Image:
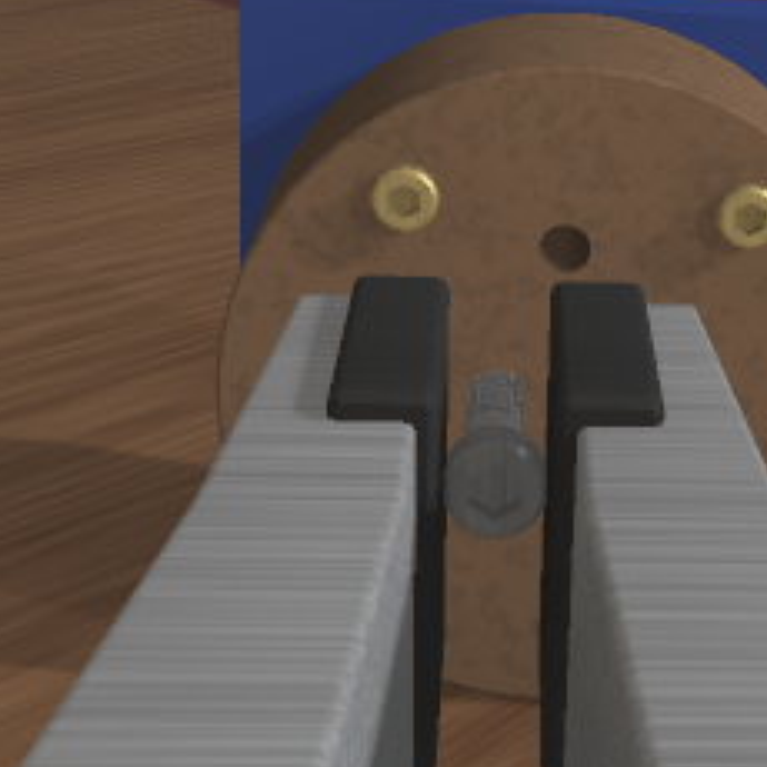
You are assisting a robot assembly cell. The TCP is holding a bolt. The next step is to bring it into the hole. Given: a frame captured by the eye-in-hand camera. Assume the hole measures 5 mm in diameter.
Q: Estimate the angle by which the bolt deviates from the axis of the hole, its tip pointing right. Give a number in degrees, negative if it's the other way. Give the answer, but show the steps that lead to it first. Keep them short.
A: Tip at [495, 396]
20 mm back along its center line: [495, 485]
If it were straight, that would be at [491, 524]
The difference has a component of 5.1 px right
At about 16.73 px/mm, that's 5.1 / 16.73 = 0.3 mm
Its back end leans asin(0.3 / 20) = 1° that way, so its tip points left
Final answer: -1
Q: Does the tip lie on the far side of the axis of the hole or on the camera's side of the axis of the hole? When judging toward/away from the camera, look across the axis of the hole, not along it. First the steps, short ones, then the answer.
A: Tip at [495, 396], hole at [564, 249]
Gap along the axis ≈ 54.1 mm
Pushed straight in, it lands at [501, 175]
Its miss has a component of 74.2 px towards the camera
Scale that way ≈ 9.94 px/mm
Offset = 74.2 / 9.94 = 7.5 mm
Final answer: Camera's side
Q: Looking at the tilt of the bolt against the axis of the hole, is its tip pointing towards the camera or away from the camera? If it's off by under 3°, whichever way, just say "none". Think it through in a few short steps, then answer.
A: Tip at [495, 396]
20 mm back along its center line: [495, 485]
If it were straight, that would be at [491, 524]
The difference has a component of 38.4 px towards the camera
At about 14.95 px/mm, that's 38.4 / 14.95 = 2.6 mm
Its back end leans asin(2.6 / 20) = 7° that way, so its tip points away from the camera
Final answer: Away
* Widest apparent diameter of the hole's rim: 52 px
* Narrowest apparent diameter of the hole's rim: 48 px
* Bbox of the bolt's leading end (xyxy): [466, 368, 523, 423]
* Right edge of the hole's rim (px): [590, 248]
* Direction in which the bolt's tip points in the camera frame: [-0.12, -0.25, 0.96]
